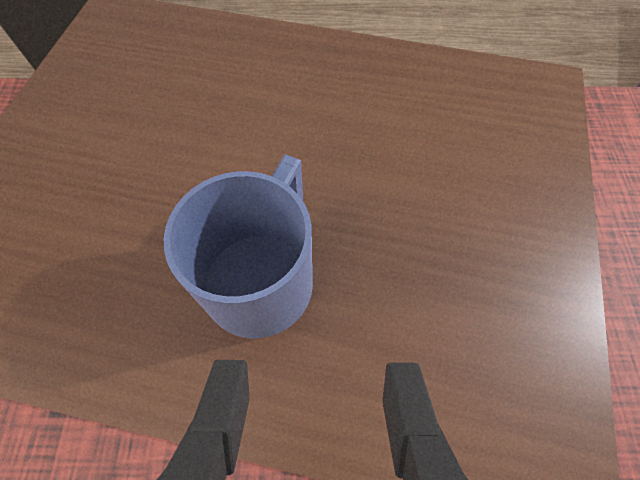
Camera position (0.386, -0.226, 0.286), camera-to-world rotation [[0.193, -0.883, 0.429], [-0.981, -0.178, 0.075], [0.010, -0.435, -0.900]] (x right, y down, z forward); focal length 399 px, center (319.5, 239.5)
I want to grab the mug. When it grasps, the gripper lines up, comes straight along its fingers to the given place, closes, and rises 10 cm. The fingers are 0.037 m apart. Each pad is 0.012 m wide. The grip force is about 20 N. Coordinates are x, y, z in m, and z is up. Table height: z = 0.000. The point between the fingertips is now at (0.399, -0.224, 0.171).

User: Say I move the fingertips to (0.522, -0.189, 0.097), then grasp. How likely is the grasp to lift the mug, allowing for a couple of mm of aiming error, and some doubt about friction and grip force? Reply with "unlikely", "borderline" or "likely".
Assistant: unlikely

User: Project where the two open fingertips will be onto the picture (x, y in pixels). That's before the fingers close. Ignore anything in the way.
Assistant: (267, 162) and (331, 164)

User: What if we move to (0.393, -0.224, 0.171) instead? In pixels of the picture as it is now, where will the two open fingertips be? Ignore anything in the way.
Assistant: (242, 403) and (381, 405)
